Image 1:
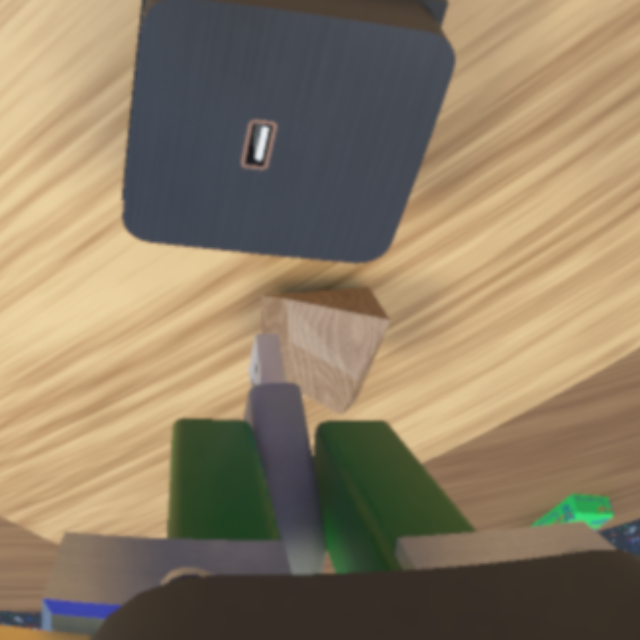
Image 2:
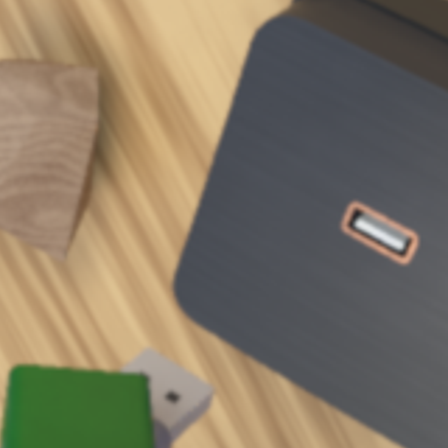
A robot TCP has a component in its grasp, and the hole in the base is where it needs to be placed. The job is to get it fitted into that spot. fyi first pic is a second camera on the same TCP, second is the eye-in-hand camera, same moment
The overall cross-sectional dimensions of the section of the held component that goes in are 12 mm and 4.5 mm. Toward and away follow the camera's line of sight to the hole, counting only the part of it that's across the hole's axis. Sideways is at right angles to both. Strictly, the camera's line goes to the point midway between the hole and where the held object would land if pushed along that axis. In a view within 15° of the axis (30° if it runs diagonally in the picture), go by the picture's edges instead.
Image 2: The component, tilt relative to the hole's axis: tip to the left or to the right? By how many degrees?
Right, 2°
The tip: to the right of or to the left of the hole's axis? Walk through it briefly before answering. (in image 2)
Tip at [179, 376], hole at [379, 232]
Gap along the axis ≈ 58.2 mm
Pushed straight in, it lands at [343, 209]
Its miss has a component of 42.1 px to the left
Scale that way ≈ 5.43 px/mm
Offset = 42.1 / 5.43 = 7.8 mm
=> Left
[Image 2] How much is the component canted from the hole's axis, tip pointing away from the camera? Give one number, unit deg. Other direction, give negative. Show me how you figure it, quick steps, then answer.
If it were straight, the component would be seen about 47° from end-on
It's seen about 52° from end-on
Its back end leans 52 - 47 = 5° further from the camera, so its tip points nearer to the camera
=> -5
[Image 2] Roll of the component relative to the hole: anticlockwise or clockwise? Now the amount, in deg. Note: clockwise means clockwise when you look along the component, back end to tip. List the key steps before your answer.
Across its tip, its midline runs from [146, 355] to [213, 397]
Matched to the hole, that would run from [146, 353] to [212, 400]
So it's rolled about 5° anticlockwise
=> Anticlockwise, 5°
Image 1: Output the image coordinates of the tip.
[262, 351]
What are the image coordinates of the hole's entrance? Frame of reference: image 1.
[258, 145]
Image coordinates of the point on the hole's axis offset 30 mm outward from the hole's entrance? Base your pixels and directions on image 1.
[266, 225]
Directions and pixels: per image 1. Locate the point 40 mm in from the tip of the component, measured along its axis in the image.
[289, 545]
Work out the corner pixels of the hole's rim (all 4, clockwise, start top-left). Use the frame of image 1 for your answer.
[252, 122], [273, 124], [264, 167], [243, 164]
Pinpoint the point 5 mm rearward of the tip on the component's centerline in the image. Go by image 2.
[158, 395]
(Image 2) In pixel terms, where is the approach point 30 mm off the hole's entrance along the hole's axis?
[310, 313]
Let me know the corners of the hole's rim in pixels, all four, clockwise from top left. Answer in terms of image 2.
[354, 205], [414, 238], [404, 260], [345, 227]
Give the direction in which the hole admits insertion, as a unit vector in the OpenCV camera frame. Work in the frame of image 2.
[0.59, -0.27, 0.76]
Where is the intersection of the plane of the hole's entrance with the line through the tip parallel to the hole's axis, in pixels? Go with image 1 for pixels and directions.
[250, 170]
